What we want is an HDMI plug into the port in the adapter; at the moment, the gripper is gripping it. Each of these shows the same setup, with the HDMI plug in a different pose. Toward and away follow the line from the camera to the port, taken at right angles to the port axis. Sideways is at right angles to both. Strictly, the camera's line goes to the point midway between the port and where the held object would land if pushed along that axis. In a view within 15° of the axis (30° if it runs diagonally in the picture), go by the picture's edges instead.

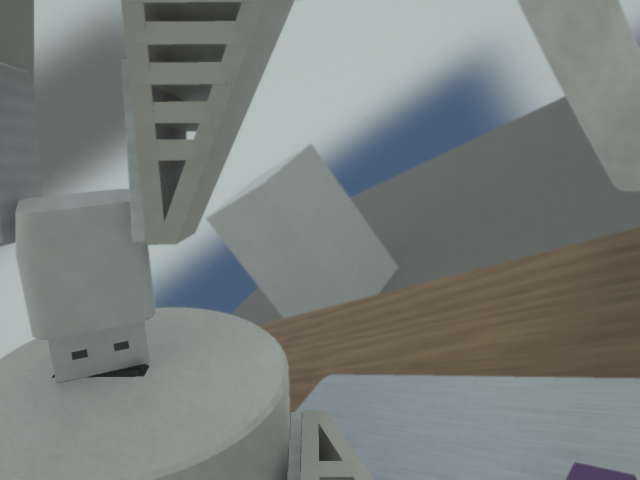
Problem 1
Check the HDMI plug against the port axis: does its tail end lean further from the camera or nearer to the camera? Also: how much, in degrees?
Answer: 0.4° nearer
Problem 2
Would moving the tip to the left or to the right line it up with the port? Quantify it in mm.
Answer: 0.0 mm
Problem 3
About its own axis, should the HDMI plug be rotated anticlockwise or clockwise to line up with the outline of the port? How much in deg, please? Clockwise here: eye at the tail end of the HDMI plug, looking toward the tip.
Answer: 23.6° clockwise
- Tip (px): [103, 366]
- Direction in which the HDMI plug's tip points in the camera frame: [0.01, 0.95, 0.32]

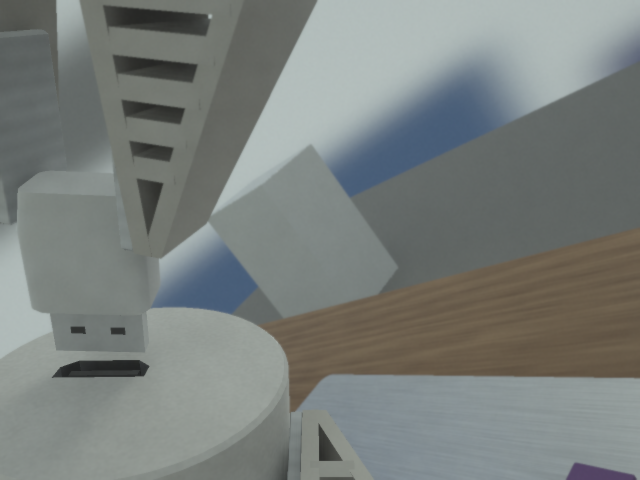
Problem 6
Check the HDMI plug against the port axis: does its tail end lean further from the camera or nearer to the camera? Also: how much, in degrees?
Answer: 8.1° nearer
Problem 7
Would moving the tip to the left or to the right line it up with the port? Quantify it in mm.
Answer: 0.8 mm left
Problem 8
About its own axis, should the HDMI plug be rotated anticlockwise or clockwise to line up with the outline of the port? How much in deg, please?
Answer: 2.1° clockwise
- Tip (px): [105, 344]
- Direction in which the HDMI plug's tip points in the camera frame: [-0.06, 0.90, 0.43]

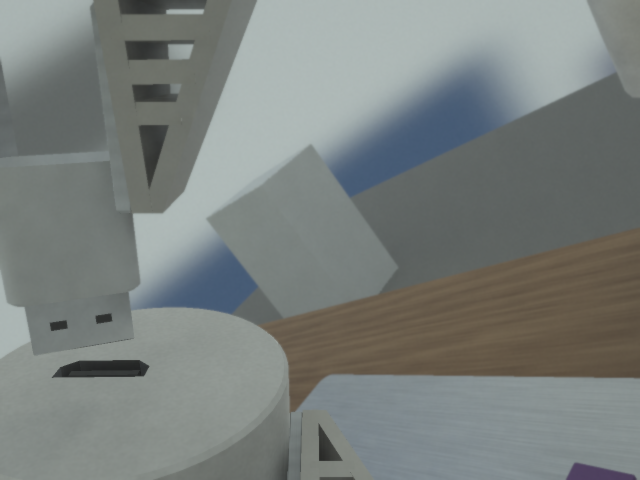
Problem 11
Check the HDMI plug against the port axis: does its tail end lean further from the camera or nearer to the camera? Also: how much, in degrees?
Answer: 0.2° further
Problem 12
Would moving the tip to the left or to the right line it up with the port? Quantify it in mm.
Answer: 1.9 mm right
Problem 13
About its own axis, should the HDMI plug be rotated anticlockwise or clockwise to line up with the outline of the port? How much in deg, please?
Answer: 20.7° clockwise
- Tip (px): [85, 341]
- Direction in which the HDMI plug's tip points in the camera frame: [0.01, 0.95, 0.31]

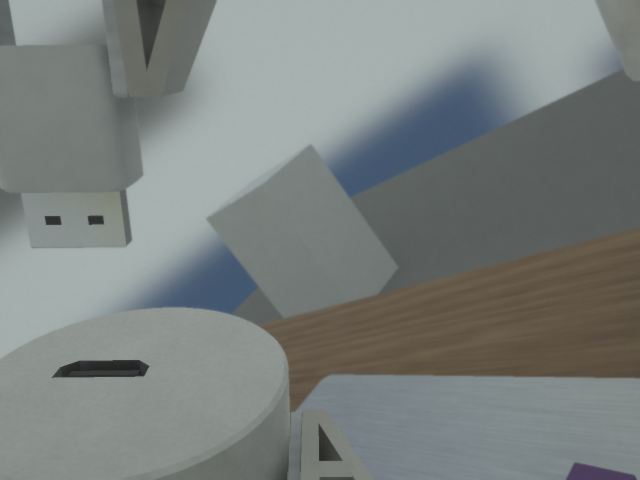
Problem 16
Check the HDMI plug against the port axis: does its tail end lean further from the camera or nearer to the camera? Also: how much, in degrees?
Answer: 0.0°
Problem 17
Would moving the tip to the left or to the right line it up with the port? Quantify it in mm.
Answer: 0.0 mm
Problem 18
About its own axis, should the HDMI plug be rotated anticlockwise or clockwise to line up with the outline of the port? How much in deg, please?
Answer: 0.0°
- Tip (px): [84, 243]
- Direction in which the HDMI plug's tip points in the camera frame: [0.01, 0.95, 0.31]

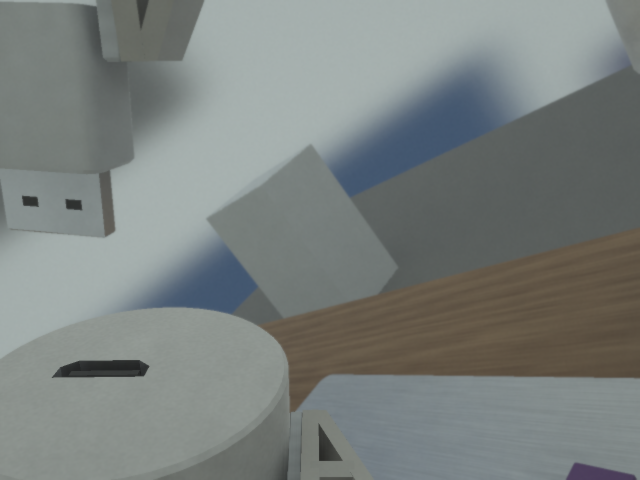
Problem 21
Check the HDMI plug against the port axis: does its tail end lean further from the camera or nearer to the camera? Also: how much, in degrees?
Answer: 1.1° nearer
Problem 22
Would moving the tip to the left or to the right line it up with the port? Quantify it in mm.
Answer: 2.2 mm right
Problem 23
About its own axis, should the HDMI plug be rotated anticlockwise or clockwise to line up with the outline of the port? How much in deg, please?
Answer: 10.0° anticlockwise
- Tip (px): [66, 229]
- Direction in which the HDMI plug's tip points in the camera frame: [-0.03, 0.95, 0.32]

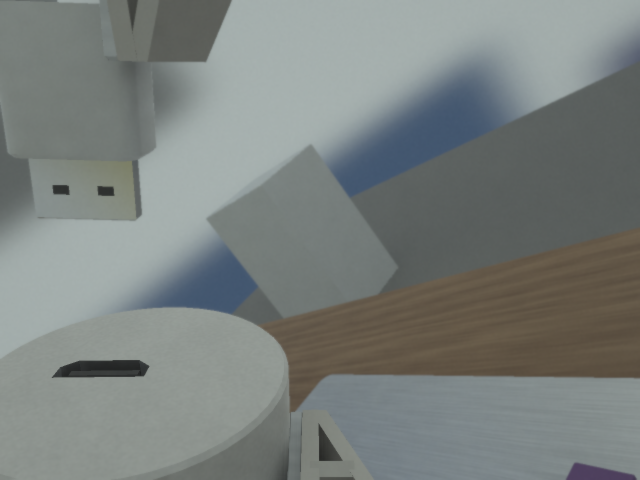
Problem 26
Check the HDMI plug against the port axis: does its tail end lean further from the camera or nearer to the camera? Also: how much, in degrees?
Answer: 1.1° nearer
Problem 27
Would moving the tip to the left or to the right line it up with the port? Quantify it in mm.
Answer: 1.6 mm left
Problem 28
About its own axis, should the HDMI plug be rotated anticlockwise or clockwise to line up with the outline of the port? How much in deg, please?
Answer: 0.1° anticlockwise
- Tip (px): [92, 215]
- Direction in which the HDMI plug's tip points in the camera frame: [-0.03, 0.95, 0.32]
